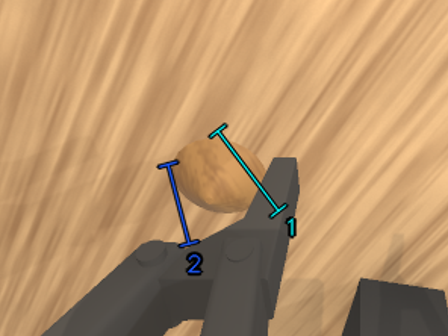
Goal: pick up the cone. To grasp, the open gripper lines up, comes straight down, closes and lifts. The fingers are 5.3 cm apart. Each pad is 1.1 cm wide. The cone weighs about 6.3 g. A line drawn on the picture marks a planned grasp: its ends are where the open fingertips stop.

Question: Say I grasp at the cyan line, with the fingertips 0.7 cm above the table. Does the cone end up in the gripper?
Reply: No
